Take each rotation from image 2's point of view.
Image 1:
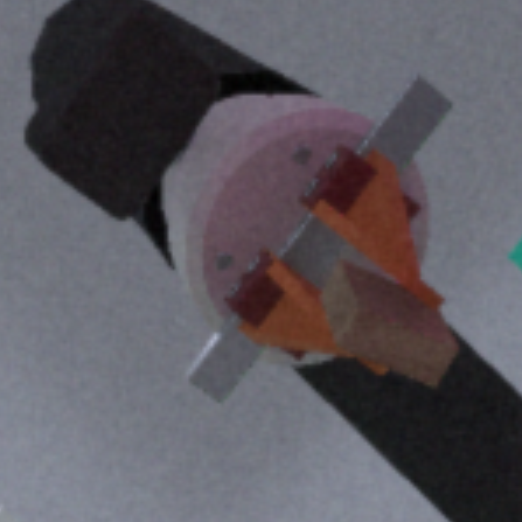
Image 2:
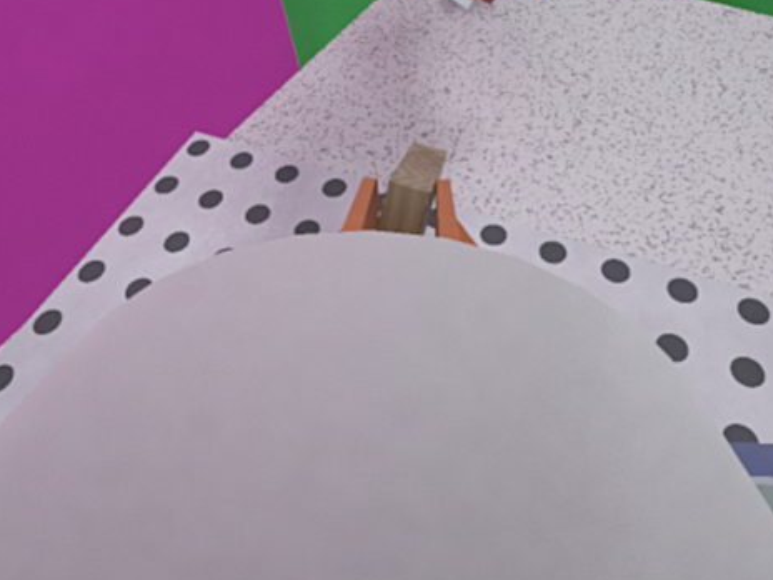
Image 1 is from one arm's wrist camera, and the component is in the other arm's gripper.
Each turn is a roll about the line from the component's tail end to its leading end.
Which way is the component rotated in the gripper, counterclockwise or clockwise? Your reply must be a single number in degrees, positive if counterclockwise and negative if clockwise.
-13
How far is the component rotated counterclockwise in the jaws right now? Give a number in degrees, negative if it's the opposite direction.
-13
